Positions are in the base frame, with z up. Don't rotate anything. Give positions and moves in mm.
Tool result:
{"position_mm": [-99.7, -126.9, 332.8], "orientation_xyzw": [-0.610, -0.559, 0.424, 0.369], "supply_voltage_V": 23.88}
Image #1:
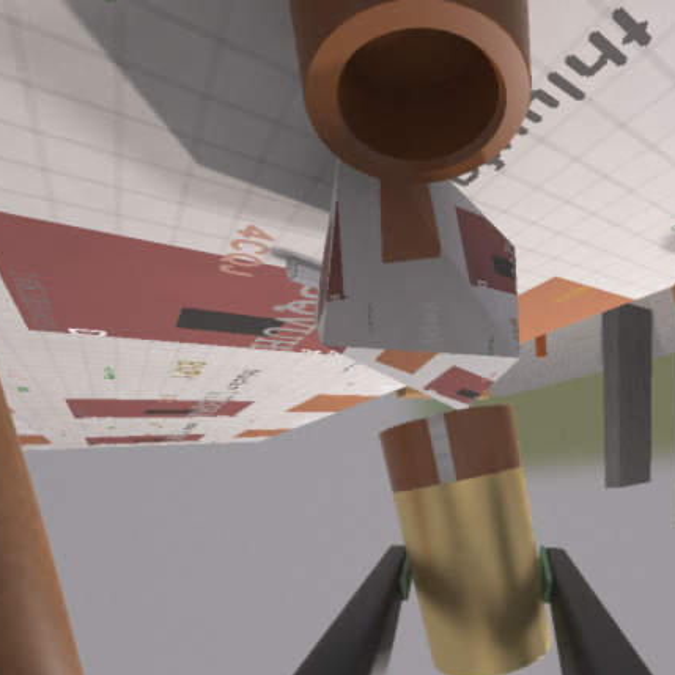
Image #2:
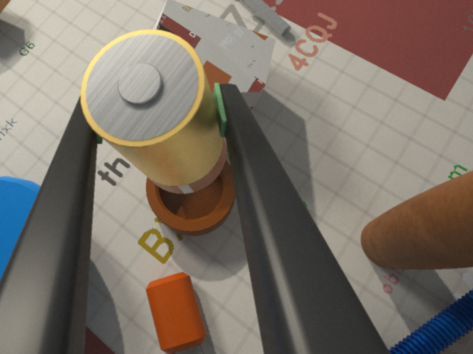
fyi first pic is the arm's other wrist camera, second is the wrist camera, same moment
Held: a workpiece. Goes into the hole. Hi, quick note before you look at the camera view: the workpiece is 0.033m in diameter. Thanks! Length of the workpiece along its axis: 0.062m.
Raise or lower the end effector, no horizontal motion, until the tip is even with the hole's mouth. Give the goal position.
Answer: [-99.7, -126.9, 271.4]
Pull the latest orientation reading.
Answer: [-0.610, -0.559, 0.424, 0.369]
